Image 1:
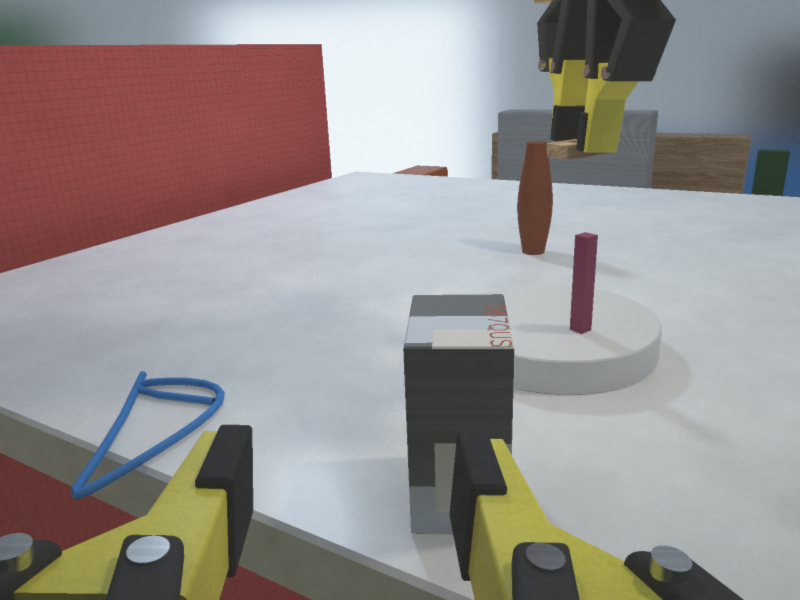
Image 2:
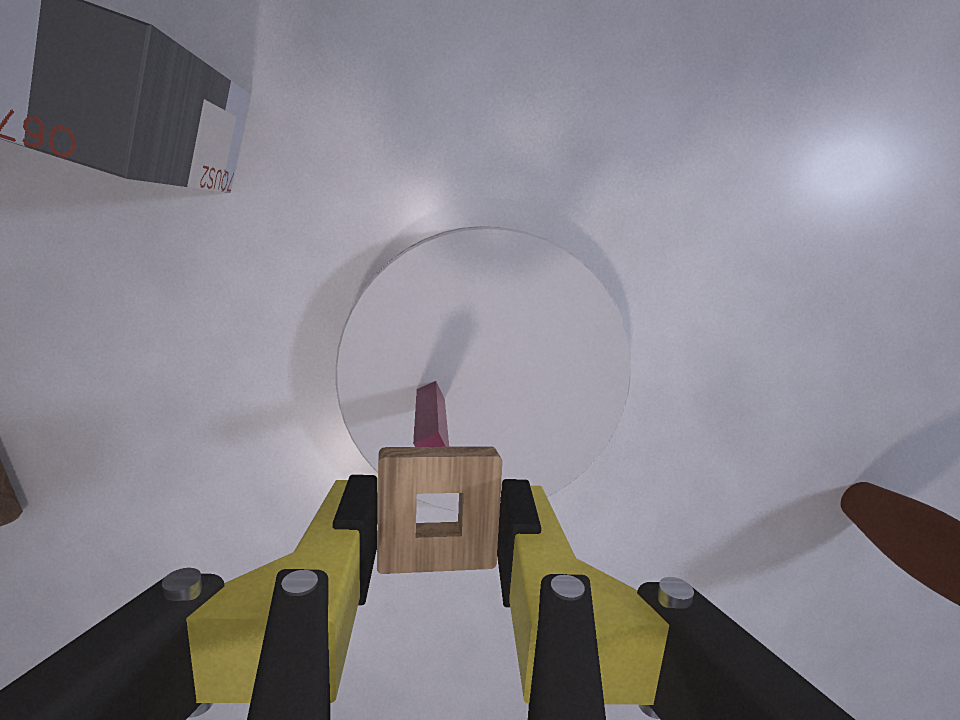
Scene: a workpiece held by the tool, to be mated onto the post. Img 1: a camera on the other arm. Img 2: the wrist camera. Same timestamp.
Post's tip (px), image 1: [586, 234]
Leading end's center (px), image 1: [580, 154]
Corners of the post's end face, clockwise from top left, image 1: [574, 234], [585, 232], [598, 234], [587, 237]
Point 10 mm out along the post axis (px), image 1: [587, 214]
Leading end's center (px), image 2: [436, 501]
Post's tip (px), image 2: [431, 449]
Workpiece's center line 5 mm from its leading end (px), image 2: [439, 512]
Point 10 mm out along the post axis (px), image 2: [432, 465]
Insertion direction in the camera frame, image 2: [-0.09, -0.26, 0.96]
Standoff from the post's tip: 37.9 mm
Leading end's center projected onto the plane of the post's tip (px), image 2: [434, 432]
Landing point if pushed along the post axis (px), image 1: [575, 235]

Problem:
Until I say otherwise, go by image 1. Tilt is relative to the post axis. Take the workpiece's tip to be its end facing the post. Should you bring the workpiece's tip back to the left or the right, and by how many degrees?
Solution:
The left, 5.8°

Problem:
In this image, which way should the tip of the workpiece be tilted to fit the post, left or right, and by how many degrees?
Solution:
Left, 5.8 degrees

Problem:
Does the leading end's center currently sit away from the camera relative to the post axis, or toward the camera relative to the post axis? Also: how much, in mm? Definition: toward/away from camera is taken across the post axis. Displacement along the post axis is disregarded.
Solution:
1.7 mm toward

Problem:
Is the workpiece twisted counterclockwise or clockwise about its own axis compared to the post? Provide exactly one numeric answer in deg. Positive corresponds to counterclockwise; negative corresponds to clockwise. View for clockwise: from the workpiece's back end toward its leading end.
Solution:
-26.5

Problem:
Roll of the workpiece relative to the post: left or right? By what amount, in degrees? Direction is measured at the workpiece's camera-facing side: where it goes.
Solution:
26.5° left

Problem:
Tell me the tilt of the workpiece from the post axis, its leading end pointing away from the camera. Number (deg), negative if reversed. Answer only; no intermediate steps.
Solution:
-1.5

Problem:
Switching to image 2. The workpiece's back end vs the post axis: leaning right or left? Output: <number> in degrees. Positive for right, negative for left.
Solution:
4.1

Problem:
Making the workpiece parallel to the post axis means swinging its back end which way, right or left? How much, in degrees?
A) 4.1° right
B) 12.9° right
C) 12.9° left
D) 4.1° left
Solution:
D
